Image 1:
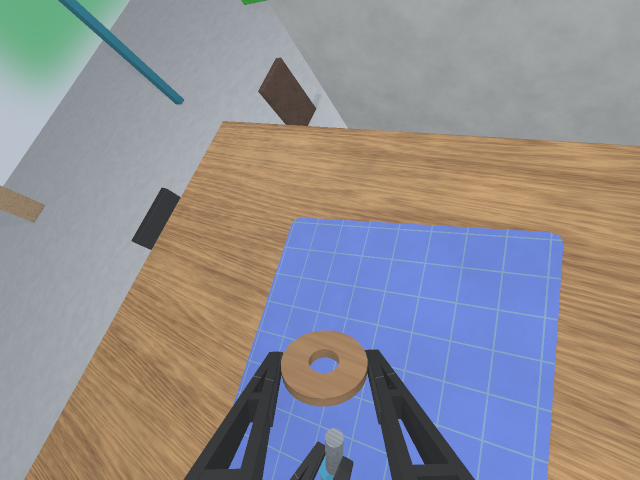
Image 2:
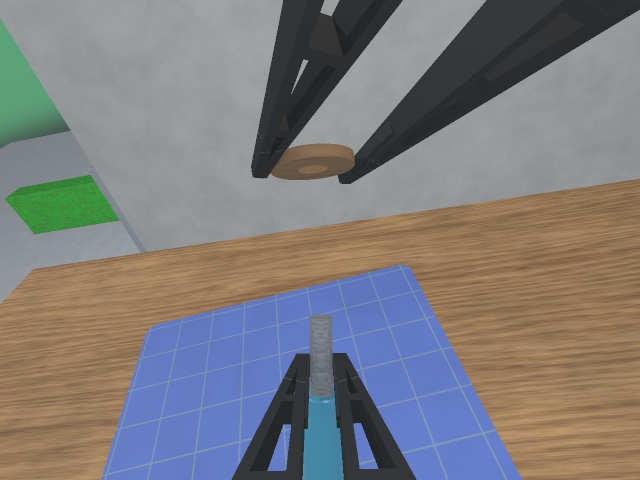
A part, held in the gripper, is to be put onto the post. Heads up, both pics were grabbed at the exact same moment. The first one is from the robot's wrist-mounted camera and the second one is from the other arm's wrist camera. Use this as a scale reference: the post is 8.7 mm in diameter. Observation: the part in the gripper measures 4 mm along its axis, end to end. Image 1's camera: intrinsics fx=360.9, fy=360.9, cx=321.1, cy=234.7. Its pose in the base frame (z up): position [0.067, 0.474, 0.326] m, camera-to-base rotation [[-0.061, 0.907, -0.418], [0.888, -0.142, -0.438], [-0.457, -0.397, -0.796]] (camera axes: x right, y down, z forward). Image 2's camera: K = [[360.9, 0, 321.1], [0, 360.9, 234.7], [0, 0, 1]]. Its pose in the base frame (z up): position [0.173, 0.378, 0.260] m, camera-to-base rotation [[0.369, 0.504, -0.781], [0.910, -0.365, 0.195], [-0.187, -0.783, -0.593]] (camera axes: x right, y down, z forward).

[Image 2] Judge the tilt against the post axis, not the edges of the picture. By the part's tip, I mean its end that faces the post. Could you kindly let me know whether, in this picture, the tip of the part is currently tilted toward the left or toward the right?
The tip is tilted toward the right.

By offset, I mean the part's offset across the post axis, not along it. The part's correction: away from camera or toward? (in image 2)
Away from the camera.

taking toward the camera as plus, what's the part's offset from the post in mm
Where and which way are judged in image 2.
+4 mm

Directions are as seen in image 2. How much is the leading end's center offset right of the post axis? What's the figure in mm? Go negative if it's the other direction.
-2

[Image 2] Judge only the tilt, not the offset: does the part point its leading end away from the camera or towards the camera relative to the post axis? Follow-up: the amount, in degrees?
5° towards

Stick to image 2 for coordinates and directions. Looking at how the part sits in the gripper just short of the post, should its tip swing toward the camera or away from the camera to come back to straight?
Its tip should swing 5° away from the camera.
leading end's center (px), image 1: [324, 369]
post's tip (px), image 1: [334, 437]
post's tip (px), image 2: [320, 316]
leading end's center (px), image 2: [312, 169]
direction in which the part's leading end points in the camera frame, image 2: [0.10, 0.99, -0.08]
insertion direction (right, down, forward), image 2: [0.02, 1.00, 0.00]
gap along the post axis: 55 mm
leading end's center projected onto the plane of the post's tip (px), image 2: [315, 319]
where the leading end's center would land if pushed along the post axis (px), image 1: [326, 443]

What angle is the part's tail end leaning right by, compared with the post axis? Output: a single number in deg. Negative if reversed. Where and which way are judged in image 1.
-2

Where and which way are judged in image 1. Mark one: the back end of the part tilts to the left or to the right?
left
